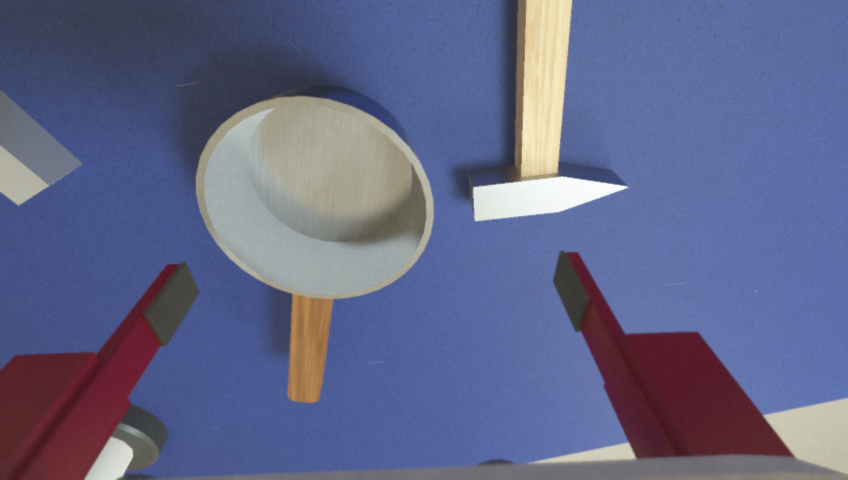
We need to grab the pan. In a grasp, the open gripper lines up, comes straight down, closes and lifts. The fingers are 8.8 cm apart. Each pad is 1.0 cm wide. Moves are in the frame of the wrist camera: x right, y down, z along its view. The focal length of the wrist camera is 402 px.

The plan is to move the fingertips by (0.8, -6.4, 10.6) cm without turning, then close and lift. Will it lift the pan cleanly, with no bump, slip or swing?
No

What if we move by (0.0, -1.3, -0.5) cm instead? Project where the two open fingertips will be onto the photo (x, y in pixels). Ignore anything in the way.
(181, 223) and (562, 212)

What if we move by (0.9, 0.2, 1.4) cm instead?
(256, 281) and (572, 271)

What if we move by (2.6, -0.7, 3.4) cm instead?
(334, 245) and (602, 237)

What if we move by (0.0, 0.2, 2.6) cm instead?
(242, 275) and (528, 266)

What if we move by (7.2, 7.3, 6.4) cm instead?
(465, 444) and (681, 436)

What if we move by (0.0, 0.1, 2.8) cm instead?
(244, 273) and (526, 264)

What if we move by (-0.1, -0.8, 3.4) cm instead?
(248, 242) and (517, 234)
